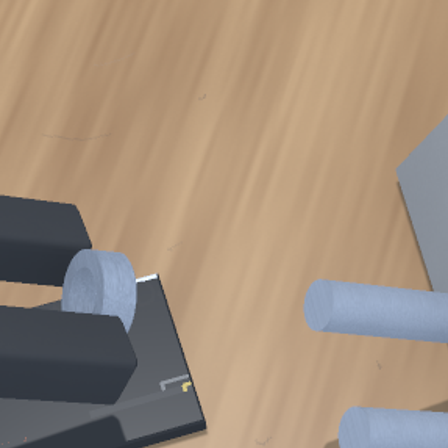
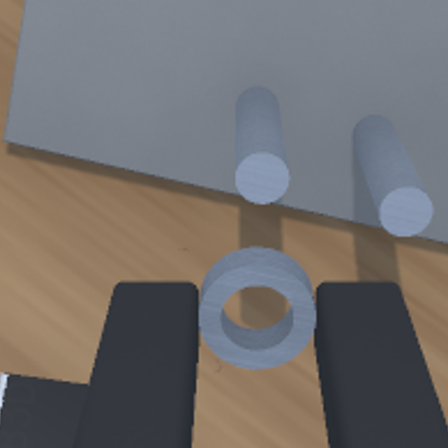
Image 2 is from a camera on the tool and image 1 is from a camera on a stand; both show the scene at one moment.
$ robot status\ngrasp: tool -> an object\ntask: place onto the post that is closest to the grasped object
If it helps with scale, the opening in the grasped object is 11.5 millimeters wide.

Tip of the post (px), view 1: [318, 305]
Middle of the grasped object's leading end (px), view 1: [115, 299]
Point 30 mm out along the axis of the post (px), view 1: [194, 292]
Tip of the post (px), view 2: [262, 178]
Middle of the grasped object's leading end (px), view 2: [256, 298]
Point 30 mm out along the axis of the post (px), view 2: [265, 233]
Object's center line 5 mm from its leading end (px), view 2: [256, 312]
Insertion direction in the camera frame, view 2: [0.00, -0.43, 0.90]
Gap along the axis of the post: 45 mm
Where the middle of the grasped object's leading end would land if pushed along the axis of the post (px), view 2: [252, 204]
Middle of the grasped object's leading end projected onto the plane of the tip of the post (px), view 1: [303, 317]
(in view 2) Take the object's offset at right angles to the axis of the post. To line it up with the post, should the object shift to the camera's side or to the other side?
the camera's side
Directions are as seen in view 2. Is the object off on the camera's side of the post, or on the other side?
the other side
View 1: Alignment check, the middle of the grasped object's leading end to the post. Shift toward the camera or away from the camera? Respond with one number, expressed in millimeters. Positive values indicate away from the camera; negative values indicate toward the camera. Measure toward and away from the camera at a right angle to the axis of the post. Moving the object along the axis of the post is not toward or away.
-5
